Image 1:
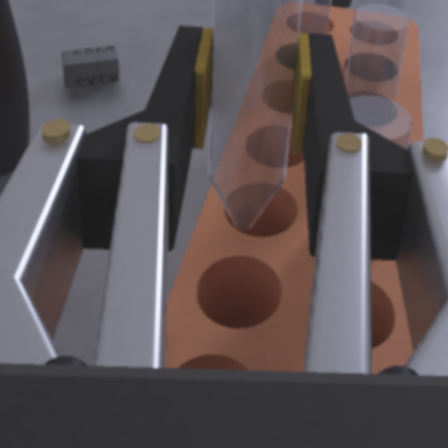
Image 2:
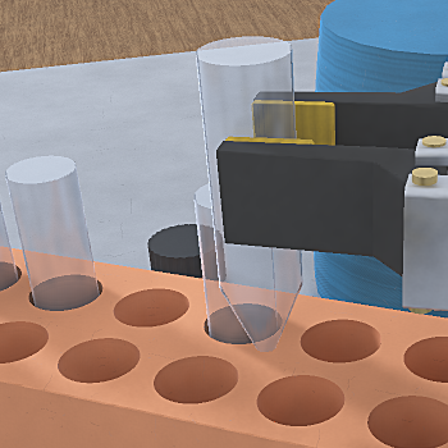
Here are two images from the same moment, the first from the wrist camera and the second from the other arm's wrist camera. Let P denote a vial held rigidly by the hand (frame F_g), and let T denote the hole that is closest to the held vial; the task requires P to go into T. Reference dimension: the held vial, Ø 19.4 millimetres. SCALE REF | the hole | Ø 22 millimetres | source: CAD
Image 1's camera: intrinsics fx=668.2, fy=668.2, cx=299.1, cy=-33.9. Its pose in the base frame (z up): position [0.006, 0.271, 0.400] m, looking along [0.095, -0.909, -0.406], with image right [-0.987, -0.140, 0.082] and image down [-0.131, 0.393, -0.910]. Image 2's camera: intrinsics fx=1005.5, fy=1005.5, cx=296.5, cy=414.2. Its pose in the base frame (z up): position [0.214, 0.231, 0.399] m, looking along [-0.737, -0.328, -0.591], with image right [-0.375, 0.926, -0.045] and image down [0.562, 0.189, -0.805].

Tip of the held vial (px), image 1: (243, 223)
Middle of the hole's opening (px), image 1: (239, 290)
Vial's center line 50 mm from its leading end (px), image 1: (254, 58)
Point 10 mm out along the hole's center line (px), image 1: (241, 261)
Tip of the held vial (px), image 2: (266, 346)
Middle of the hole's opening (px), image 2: (300, 399)
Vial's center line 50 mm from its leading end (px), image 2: (251, 148)
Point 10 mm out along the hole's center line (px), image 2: (298, 366)
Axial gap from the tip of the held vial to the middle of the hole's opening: 14.9 mm
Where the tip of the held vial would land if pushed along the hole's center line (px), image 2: (269, 396)
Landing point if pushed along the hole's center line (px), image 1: (241, 264)

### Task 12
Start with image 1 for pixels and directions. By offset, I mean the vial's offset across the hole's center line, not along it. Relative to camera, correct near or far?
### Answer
Near

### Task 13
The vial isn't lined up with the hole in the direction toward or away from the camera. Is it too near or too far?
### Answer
Too far
